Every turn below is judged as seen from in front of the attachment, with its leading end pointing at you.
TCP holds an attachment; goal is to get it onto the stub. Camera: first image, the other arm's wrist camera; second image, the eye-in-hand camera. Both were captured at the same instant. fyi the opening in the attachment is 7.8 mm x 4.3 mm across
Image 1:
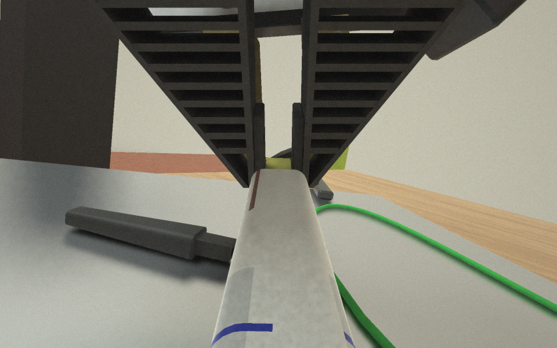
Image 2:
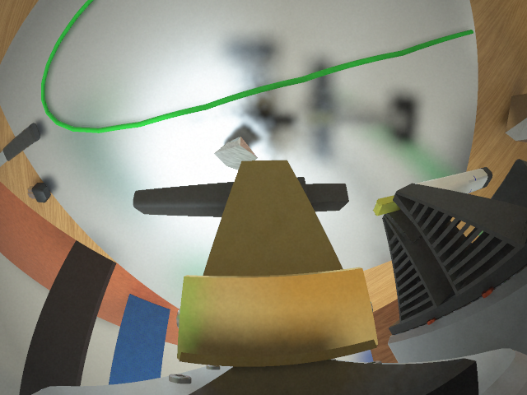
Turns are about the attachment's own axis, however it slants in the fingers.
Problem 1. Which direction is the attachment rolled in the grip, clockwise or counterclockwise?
Counterclockwise
